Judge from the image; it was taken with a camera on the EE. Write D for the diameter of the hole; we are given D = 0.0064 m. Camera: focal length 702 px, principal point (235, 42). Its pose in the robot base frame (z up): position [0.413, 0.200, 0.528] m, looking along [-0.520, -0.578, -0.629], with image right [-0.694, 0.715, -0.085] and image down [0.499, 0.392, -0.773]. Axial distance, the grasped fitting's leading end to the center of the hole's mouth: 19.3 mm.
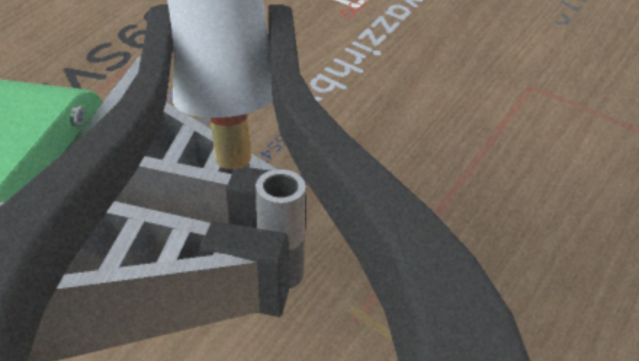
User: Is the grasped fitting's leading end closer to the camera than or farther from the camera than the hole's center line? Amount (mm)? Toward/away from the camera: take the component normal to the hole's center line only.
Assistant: 16 mm closer

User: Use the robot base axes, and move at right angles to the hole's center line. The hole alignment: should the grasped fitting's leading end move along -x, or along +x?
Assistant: -x

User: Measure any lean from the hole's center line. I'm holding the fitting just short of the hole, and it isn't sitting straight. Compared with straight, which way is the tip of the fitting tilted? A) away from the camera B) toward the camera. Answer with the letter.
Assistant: B

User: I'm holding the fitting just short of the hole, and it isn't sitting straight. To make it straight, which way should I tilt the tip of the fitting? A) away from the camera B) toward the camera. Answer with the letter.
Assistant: A

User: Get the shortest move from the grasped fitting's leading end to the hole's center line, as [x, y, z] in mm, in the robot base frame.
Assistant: [-16.7, -4.9, -3.0]

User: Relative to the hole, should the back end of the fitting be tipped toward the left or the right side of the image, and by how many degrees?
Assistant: Toward the right side, 3.7 degrees

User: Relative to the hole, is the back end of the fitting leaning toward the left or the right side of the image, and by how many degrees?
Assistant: Toward the left side, 3.7 degrees

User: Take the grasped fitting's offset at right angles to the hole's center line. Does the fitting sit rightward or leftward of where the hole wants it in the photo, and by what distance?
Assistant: Leftward, 8 mm

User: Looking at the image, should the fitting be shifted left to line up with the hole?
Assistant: No

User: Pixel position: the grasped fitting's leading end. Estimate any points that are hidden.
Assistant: (233, 160)

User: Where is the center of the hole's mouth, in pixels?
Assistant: (280, 185)

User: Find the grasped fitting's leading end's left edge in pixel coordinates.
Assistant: (215, 161)

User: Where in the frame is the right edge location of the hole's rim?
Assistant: (296, 185)

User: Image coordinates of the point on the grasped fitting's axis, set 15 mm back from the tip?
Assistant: (224, 75)

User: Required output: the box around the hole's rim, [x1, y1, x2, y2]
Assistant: [264, 174, 296, 196]

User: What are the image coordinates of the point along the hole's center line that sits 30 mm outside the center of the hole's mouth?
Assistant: (279, 53)

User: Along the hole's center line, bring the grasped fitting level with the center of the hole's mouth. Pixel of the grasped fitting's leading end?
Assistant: (238, 245)

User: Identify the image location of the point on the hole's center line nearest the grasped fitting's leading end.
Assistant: (280, 104)
